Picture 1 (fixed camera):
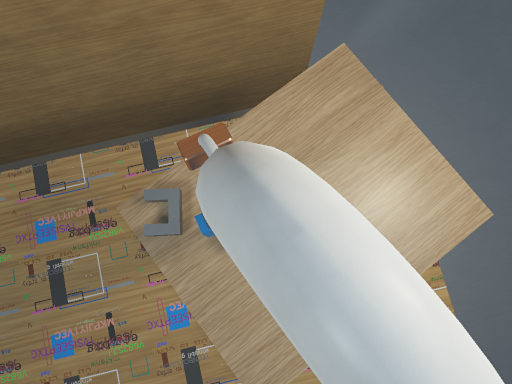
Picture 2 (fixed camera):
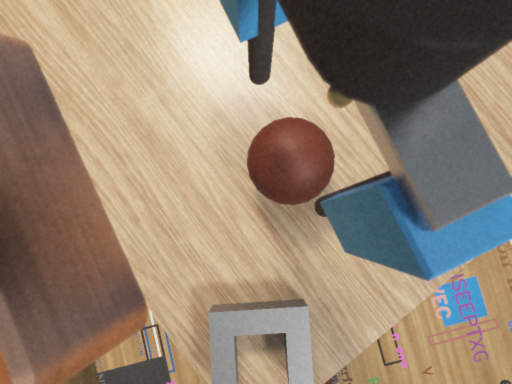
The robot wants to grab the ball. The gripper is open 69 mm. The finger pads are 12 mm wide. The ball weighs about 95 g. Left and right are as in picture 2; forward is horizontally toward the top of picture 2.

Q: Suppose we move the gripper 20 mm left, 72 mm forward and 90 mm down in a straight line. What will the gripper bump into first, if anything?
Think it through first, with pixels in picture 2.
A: Path of the gripper's tip: (291, 139) to (255, 80)
Height above the table: 112 mm to 22 mm
After 59 mm, a finger hits the ball at (291, 150).
Answer: The ball
